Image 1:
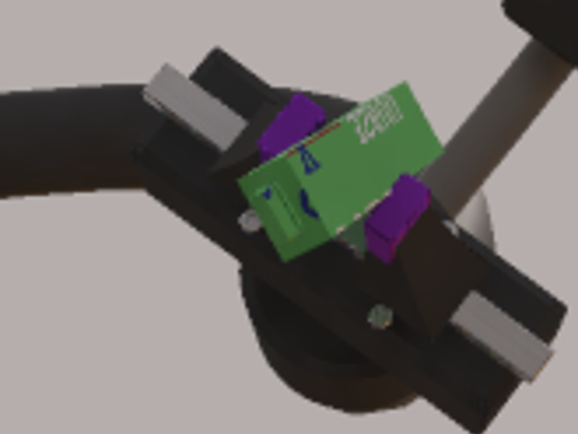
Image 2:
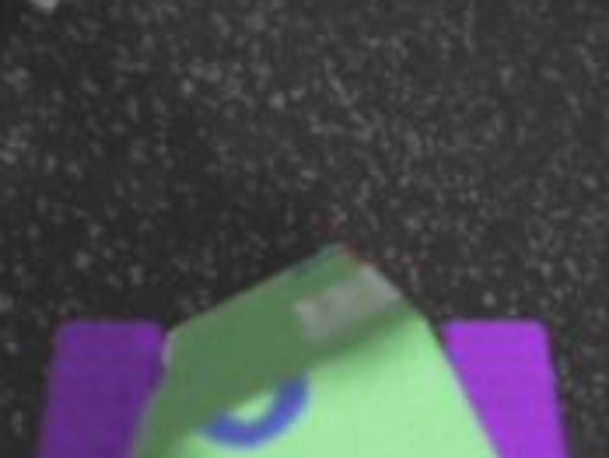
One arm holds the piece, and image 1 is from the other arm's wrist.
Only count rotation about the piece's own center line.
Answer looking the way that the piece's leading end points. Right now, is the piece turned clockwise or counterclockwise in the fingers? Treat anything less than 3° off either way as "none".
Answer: Counterclockwise
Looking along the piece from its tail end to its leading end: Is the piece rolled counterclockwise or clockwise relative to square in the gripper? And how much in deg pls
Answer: Counterclockwise, 27°
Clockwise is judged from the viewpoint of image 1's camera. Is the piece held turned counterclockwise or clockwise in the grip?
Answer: Clockwise
